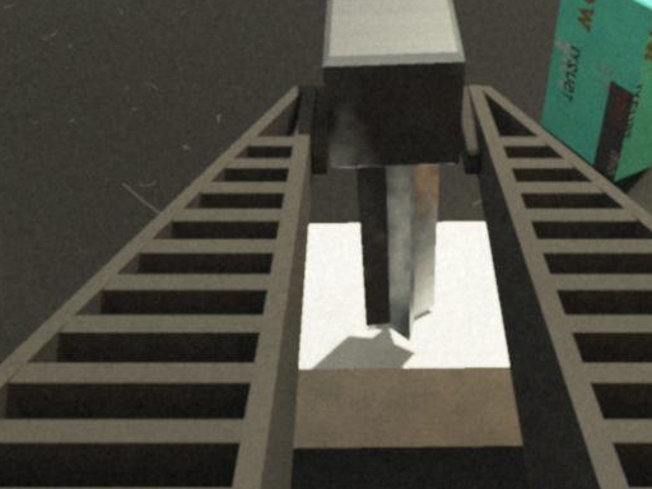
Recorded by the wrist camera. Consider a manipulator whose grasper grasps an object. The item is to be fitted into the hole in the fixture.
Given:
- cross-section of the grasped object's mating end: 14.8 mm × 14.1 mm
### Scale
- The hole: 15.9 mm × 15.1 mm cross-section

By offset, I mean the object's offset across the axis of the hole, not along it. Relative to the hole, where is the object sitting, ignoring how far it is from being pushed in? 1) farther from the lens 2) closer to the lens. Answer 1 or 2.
2

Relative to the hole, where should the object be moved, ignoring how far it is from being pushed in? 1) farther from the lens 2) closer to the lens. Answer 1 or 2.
1

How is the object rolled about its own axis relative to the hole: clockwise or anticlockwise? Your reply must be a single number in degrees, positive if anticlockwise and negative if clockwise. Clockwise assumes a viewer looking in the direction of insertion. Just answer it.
0

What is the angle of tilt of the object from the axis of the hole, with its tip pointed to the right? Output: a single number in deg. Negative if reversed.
1

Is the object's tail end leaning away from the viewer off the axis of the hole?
No

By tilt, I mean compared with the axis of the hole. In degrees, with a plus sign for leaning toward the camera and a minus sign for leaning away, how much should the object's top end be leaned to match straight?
-2°
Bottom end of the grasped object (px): [396, 306]
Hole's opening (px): [396, 312]
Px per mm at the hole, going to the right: 4.6
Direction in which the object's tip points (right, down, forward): [0.04, 0.79, 0.61]
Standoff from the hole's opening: 9.4 mm
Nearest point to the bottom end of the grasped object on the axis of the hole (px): [396, 282]
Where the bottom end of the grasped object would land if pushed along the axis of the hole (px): [395, 336]
